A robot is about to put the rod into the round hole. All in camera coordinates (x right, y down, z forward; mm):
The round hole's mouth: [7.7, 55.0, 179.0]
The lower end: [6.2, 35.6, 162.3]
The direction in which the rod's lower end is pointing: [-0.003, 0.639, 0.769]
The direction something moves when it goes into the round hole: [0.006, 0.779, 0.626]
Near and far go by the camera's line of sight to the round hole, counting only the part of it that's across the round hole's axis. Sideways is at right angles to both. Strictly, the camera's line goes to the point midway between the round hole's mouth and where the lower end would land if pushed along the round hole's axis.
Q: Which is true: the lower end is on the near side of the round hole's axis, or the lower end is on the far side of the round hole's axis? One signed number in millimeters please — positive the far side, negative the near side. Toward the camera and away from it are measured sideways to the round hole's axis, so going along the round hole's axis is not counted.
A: -0.9
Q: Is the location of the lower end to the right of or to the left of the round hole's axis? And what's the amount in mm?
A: Left, 1.3 mm
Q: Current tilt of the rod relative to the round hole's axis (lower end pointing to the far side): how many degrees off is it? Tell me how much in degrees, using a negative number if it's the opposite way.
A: 11
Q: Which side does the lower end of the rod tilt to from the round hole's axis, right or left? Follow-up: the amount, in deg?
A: Left, 1°
